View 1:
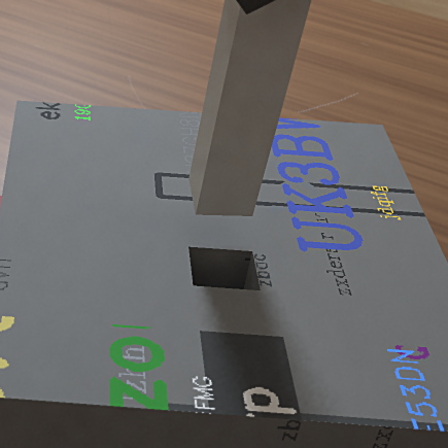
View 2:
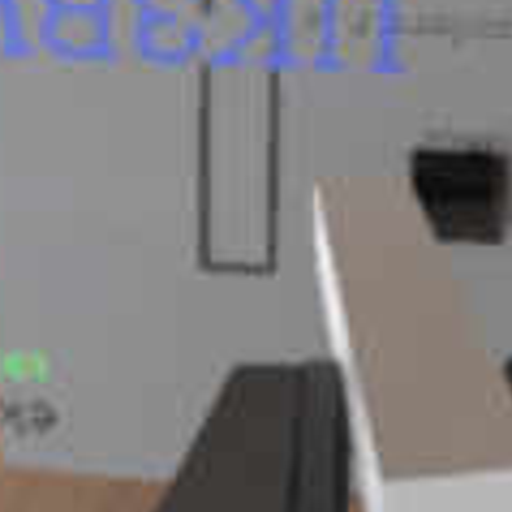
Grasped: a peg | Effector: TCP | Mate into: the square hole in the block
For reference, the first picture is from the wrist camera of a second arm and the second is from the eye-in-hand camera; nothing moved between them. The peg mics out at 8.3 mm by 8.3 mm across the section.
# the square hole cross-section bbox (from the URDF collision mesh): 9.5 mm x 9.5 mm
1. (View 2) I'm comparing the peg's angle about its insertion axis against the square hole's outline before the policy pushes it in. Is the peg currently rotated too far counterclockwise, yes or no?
Yes.

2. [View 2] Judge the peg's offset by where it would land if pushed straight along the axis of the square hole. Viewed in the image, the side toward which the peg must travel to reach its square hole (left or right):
Right

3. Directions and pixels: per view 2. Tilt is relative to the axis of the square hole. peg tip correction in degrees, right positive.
7

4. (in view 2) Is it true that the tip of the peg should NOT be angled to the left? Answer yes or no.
yes
